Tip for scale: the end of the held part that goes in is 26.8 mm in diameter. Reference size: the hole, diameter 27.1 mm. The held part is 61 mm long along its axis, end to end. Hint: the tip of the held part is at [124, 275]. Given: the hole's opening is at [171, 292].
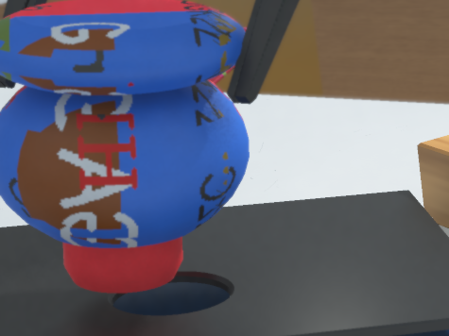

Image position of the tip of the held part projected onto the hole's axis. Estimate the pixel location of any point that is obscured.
[170, 272]
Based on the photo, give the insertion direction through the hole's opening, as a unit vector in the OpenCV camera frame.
[0.03, 0.97, 0.24]
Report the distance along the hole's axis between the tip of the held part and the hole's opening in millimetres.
4.8 mm
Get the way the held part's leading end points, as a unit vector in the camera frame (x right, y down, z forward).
[-0.01, 0.97, 0.24]
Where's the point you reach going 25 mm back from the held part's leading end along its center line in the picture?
[120, 170]
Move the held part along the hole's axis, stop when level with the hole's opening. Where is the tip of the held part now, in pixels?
[125, 295]
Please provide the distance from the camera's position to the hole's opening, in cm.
35.7 cm
